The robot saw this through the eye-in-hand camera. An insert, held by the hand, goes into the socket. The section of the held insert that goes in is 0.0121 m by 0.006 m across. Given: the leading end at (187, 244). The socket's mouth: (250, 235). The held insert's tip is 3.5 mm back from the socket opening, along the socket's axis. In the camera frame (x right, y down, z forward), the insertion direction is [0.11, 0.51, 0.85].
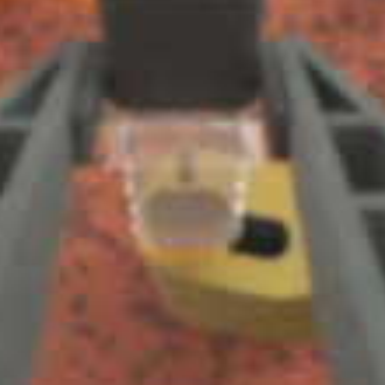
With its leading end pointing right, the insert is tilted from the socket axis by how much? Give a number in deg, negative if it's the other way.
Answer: -7

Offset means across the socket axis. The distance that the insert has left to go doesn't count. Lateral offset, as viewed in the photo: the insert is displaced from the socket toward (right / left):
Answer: Left

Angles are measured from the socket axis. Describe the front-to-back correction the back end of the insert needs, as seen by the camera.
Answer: Leaning toward the camera

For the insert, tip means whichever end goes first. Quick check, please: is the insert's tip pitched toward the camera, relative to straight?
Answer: Yes

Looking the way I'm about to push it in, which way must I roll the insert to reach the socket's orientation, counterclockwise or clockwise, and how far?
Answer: Clockwise, 15°.

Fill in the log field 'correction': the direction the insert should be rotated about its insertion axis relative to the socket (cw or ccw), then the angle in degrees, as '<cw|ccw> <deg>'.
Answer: cw 15

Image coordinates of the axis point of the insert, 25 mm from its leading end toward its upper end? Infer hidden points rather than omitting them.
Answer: (185, 168)

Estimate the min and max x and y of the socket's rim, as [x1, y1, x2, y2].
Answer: [211, 212, 289, 258]

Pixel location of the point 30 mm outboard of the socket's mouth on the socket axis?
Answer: (234, 157)

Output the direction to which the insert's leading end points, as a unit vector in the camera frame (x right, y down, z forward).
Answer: [0.00, 0.58, 0.82]

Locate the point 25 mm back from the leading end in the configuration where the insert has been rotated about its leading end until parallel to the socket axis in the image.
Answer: (164, 181)

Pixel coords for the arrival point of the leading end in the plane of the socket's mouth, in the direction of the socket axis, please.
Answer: (190, 251)
